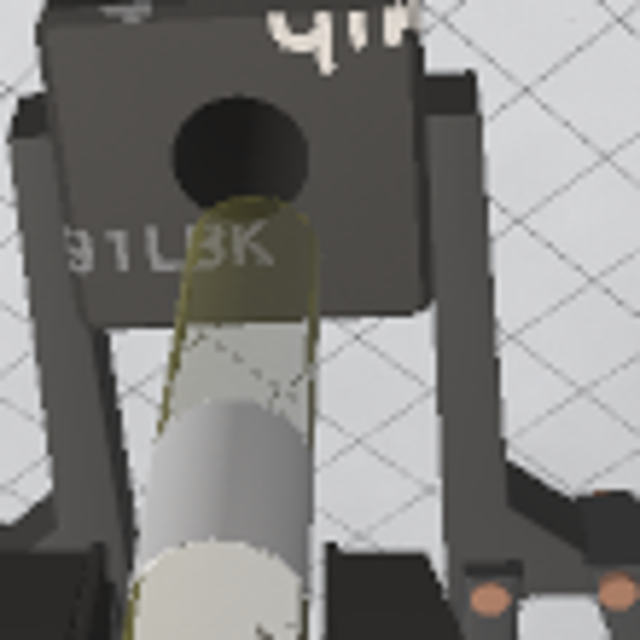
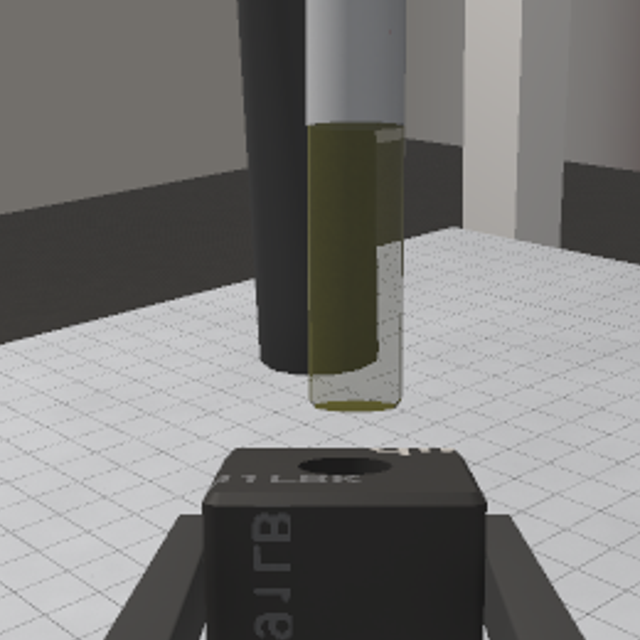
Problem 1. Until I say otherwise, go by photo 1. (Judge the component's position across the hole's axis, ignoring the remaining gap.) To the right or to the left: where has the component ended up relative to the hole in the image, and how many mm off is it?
To the right, 2 mm

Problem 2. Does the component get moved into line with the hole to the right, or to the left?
left

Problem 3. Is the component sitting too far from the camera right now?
Yes
